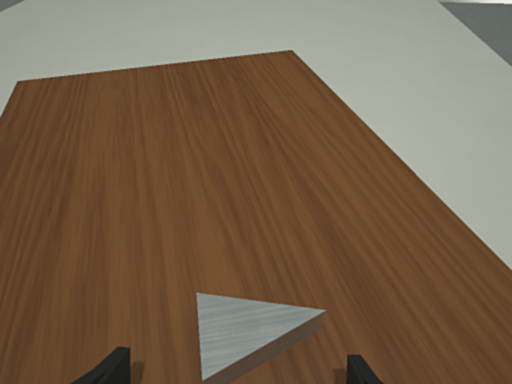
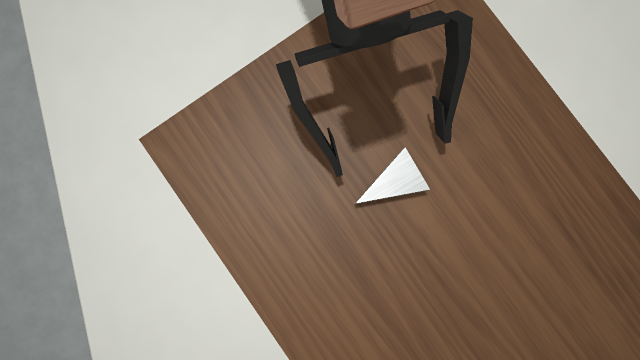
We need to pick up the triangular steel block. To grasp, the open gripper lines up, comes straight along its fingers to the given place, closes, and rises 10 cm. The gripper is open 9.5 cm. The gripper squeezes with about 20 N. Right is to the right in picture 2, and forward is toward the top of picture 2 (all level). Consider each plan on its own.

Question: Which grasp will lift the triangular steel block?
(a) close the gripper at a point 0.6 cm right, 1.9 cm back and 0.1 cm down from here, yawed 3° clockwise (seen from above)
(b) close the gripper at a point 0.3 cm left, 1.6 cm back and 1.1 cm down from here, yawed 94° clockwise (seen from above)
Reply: (b)

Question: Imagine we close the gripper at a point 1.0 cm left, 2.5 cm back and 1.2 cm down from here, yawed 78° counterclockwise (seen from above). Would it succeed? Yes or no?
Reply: Yes

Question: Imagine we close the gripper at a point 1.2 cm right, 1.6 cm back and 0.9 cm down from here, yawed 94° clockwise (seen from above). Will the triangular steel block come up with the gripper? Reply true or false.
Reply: true
